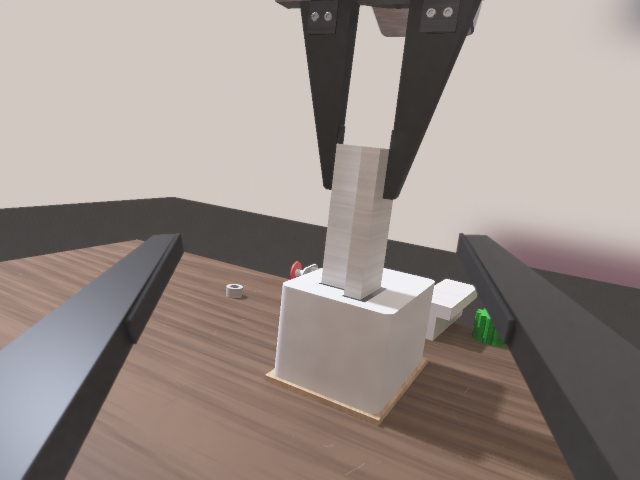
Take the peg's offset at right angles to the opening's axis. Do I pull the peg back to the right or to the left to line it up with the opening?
right
